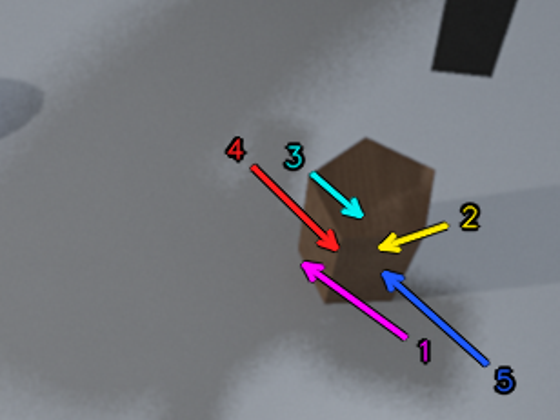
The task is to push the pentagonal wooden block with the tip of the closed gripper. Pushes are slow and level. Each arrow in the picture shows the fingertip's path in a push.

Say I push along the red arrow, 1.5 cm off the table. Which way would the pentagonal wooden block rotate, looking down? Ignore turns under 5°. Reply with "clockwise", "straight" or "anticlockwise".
anticlockwise
